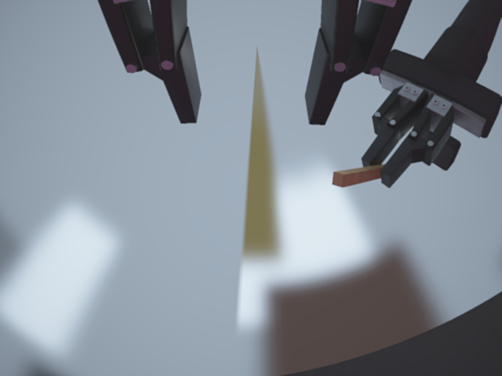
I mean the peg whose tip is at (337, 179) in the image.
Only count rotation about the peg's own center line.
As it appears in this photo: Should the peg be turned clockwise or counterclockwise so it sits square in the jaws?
Clockwise
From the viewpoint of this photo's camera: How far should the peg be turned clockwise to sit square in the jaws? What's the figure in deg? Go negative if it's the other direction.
19
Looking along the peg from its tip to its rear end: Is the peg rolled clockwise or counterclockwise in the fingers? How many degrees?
Counterclockwise, 19 degrees
